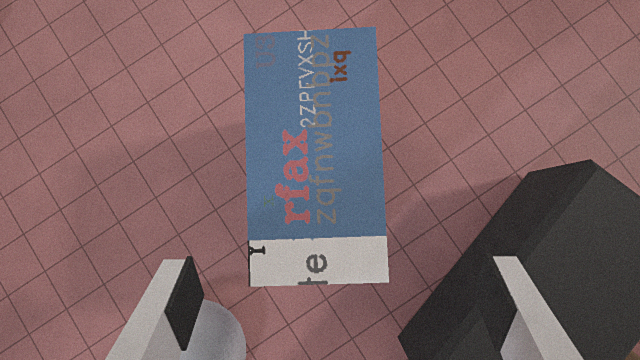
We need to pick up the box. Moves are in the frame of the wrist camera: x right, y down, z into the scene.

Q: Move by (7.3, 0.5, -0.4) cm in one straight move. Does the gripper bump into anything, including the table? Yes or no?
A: Yes

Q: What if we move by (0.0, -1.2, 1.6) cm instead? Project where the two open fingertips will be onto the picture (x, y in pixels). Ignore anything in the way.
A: (214, 228) and (458, 225)

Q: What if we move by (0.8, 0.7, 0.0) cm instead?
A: (224, 300) and (505, 299)

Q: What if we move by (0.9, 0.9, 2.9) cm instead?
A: (248, 280) and (470, 278)

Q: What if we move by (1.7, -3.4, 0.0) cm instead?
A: (256, 160) and (538, 154)

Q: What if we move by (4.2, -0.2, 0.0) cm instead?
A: (341, 270) and (626, 268)

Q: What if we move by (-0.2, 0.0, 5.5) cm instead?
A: (234, 244) and (421, 242)

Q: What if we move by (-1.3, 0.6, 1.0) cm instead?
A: (169, 285) and (424, 283)
